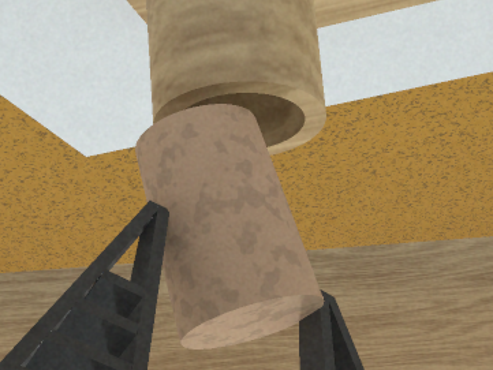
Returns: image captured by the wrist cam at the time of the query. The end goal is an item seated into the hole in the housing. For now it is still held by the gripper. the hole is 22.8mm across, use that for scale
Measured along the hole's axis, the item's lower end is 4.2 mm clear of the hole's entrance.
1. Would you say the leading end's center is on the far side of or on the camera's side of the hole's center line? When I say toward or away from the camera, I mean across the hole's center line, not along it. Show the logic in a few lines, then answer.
Leading end at x=196, y=137, hole at x=240, y=124
Gap along the axis ≈ 4.2 mm
Pushed straight in, it lands at x=195, y=114
Its miss has a component of 12.0 px towards the camera
Scale that way ≈ 2.63 px/mm
Offset = 12.0 / 2.63 = 4.6 mm
=> Camera's side
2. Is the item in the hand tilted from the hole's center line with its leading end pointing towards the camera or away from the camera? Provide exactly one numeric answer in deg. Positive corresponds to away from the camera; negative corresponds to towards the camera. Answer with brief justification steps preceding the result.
If it were straight, the item would be seen about 65° from end-on
It's seen about 64° from end-on
Its back end leans 65 - 64 = 1° towards the camera, so its leading end points away from the camera
=> 1
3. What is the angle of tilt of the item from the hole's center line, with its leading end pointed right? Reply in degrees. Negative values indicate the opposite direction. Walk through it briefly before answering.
Leading end at x=196, y=137
30 mm back along its center line: x=246, y=302
If it were straight, that would be at x=208, y=309
The difference has a component of 38.6 px right
At about 6.25 px/mm, that's 38.6 / 6.25 = 6.2 mm
Its back end leans asin(6.2 / 30) = 12° that way, so its leading end points left
=> -12
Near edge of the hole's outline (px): x=240, y=92
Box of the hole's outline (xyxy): [175, 92, 304, 151]
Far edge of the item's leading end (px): x=200, y=163
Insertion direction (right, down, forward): [-0.10, -0.97, 0.22]
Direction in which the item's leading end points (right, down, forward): [-0.30, -0.93, 0.21]
